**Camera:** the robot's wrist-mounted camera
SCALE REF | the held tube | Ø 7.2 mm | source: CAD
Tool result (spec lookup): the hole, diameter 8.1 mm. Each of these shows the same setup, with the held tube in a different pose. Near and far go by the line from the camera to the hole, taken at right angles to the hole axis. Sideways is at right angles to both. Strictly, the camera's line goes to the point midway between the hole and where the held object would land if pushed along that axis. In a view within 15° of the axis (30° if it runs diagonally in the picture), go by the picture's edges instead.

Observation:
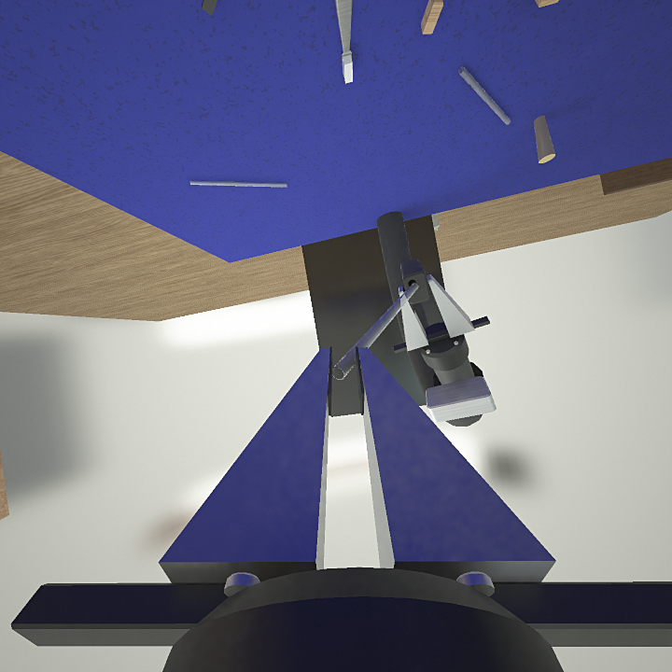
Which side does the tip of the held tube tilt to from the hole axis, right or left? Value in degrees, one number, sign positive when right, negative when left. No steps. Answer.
16
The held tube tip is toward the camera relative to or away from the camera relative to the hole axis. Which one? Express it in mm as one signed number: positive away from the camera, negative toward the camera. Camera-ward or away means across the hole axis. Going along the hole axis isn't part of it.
2.7
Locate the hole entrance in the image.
[412, 283]
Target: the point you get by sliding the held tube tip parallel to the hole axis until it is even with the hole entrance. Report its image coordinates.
[414, 285]
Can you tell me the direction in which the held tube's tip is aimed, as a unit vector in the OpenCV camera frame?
[0.47, -0.40, 0.79]
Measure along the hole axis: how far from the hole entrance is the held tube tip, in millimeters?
Hard to tell from this far: about 0 to 19 mm. A closer look would help.

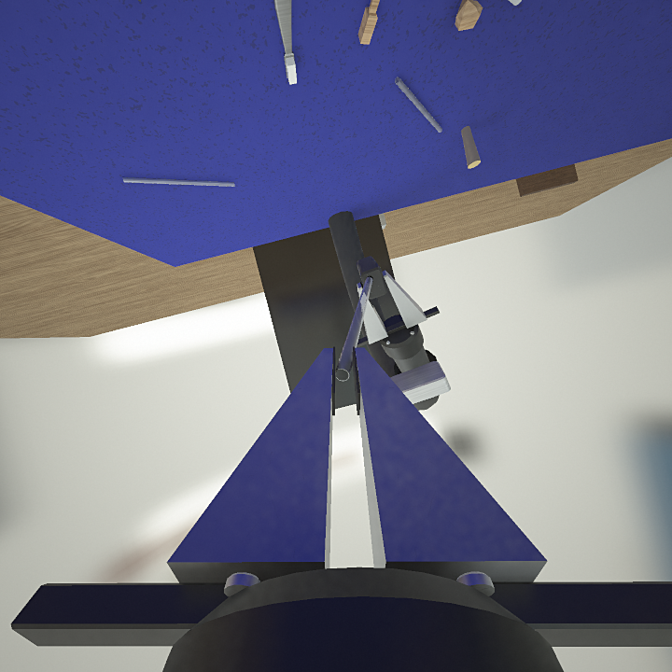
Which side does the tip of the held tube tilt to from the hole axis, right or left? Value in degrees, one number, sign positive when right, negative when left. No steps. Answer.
10
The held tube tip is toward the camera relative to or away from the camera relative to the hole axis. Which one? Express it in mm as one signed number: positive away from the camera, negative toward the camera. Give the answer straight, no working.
-1.2
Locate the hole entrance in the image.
[369, 279]
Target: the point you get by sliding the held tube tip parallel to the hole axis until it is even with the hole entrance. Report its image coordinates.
[368, 278]
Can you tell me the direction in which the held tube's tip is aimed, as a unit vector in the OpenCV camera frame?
[0.19, -0.46, 0.87]
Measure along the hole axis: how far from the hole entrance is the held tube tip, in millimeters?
Hard to tell from this far: about 0 to 21 mm. A closer look would help.

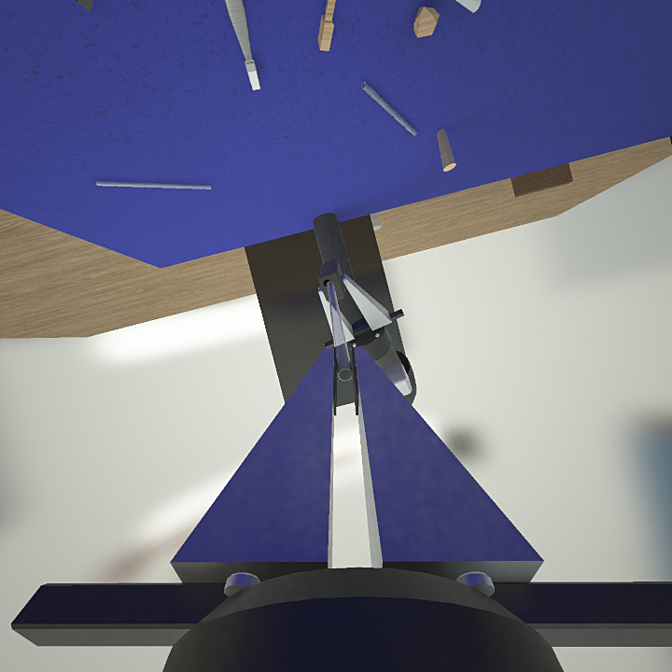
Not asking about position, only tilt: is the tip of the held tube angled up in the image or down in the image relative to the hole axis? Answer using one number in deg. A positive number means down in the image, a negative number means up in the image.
0
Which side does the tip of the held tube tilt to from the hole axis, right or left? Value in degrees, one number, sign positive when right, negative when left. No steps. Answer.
-4
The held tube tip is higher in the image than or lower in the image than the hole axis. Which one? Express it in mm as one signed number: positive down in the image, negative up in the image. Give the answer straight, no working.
-0.2
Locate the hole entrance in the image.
[327, 283]
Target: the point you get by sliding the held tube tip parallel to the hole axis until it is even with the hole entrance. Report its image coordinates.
[330, 283]
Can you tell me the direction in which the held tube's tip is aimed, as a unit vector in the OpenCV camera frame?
[-0.06, -0.44, 0.90]
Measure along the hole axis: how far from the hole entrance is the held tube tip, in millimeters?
Hard to tell when looking along the axis: about 0 to 21 mm. A side view would help.

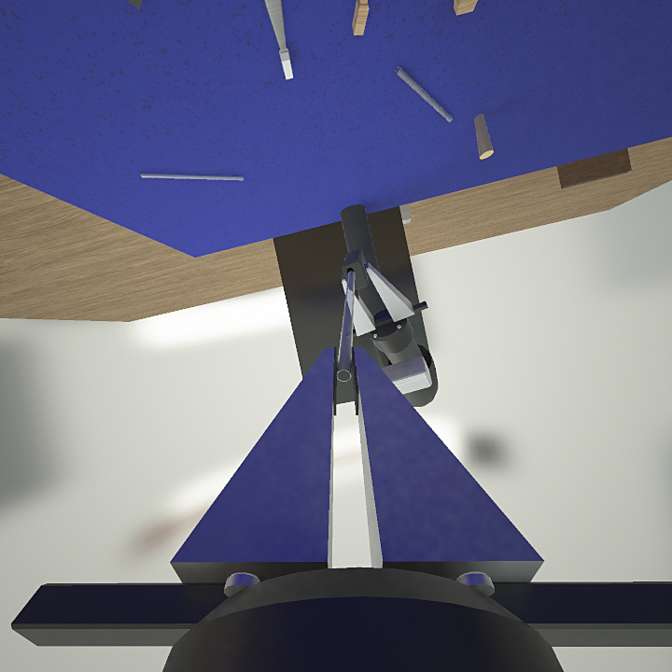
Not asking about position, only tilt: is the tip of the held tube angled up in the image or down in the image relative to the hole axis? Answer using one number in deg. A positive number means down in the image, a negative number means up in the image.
-3
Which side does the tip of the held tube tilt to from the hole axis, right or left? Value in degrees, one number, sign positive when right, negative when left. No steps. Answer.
-2
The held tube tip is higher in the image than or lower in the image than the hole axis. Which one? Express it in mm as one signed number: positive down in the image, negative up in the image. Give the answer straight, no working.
-0.3
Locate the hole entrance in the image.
[350, 271]
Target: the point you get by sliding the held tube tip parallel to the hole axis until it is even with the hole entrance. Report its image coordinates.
[352, 271]
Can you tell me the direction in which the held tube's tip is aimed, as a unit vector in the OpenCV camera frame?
[0.08, -0.50, 0.86]
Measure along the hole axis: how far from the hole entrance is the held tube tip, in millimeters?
Hard to tell when looking along the axis: about 0 to 29 mm. A side view would help.

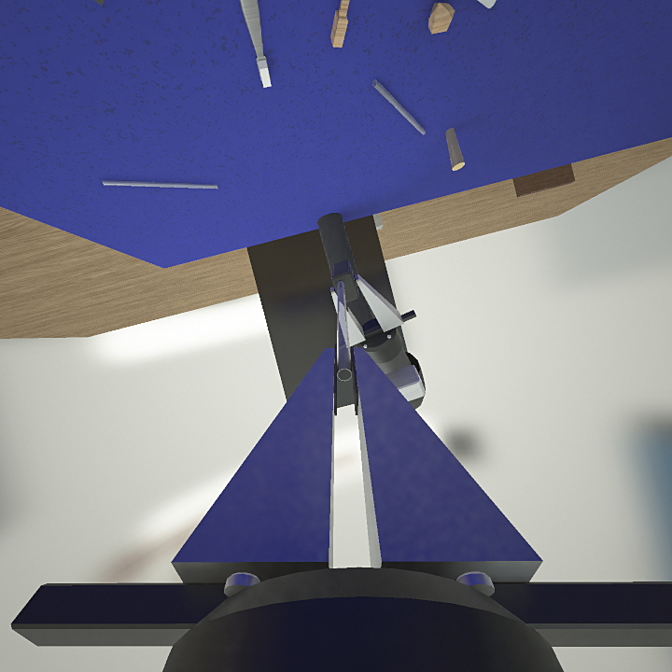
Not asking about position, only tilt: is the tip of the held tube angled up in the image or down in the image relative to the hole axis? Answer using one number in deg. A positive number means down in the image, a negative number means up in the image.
0
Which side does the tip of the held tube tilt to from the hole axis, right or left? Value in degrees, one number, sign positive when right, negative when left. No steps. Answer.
0
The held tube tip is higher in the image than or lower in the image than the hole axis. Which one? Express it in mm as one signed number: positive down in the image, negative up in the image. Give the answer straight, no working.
0.0
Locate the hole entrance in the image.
[340, 283]
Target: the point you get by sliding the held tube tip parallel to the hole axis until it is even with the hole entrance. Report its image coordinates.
[340, 283]
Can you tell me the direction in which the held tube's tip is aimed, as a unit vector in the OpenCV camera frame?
[0.01, -0.44, 0.90]
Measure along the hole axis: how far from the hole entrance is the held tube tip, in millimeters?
Hard to tell when looking along the axis: about 0 to 15 mm. A side view would help.

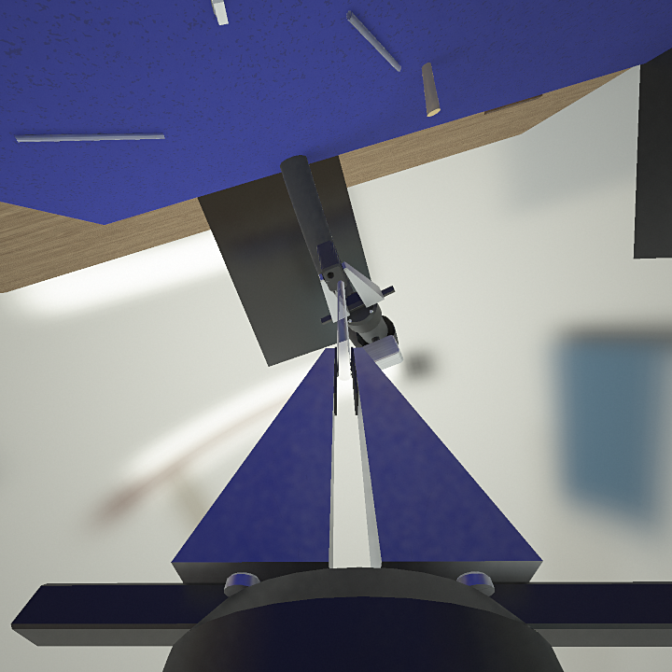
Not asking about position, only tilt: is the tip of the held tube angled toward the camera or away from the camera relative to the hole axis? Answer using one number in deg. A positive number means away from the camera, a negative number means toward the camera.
16
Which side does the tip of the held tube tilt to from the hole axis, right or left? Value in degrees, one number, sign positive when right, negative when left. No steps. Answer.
4
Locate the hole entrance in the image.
[330, 275]
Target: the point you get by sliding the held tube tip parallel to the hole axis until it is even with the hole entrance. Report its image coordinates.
[337, 273]
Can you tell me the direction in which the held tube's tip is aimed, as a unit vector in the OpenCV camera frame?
[0.01, -0.44, 0.90]
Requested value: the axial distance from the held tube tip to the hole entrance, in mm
22.8 mm

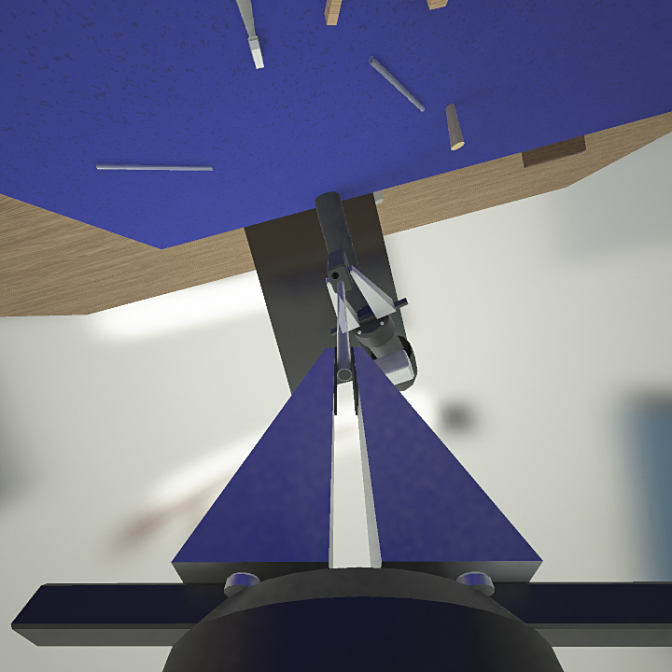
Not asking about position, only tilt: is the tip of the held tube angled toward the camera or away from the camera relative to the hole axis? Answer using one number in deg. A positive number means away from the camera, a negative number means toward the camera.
5
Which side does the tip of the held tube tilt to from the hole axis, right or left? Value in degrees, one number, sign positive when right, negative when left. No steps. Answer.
0
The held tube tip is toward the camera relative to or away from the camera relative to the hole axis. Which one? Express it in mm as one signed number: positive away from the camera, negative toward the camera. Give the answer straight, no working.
2.8
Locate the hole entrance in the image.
[335, 275]
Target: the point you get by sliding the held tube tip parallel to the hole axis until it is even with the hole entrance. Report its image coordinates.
[340, 278]
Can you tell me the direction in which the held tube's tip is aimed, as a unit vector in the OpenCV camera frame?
[0.01, -0.44, 0.90]
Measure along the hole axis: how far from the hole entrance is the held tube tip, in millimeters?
Hard to tell from this far: about 4 to 35 mm. A closer look would help.

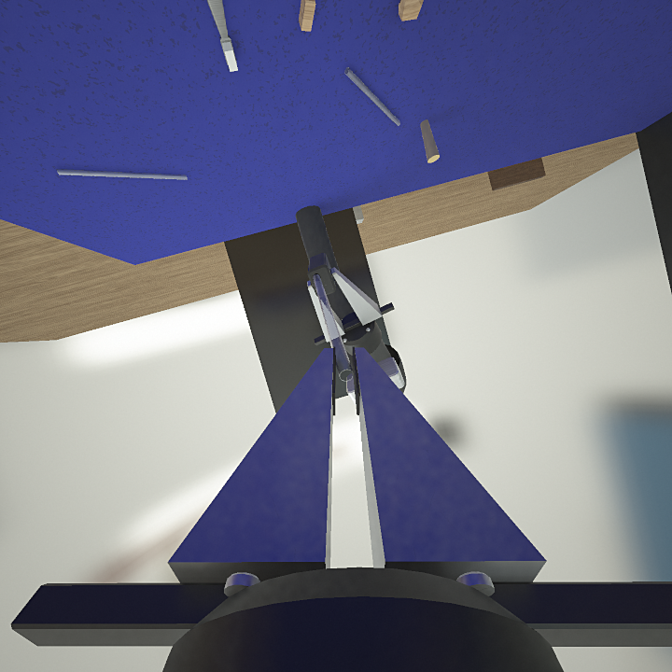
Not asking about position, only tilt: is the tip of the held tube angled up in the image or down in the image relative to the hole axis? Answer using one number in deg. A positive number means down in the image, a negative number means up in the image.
-2
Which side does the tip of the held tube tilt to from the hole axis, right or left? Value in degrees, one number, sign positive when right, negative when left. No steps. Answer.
-5
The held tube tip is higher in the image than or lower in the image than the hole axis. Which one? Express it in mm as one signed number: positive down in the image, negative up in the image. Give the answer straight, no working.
0.0
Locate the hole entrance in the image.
[316, 277]
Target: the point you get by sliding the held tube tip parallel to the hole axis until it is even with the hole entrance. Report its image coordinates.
[316, 277]
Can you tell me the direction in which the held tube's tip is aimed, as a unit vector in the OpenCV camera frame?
[-0.15, -0.48, 0.86]
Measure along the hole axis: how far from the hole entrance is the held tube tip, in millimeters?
Hard to tell when looking along the axis: about 0 to 15 mm. A side view would help.
